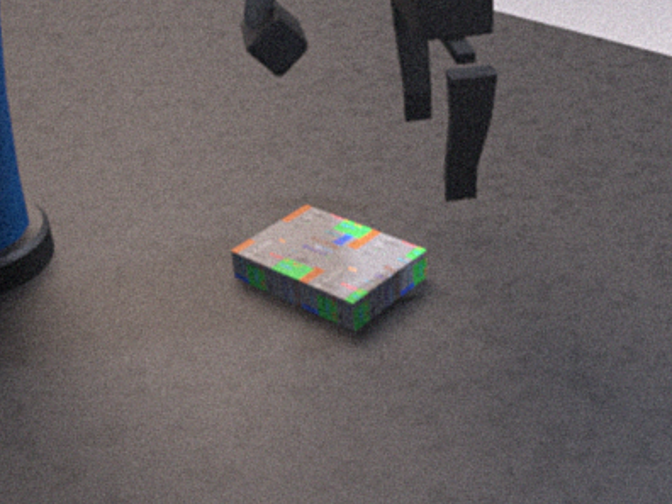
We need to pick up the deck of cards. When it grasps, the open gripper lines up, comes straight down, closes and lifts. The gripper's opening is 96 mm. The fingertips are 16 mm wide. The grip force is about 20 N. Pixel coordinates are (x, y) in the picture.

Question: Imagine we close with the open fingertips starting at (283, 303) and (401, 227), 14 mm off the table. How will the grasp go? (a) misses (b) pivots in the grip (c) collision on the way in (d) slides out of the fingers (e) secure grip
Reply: e
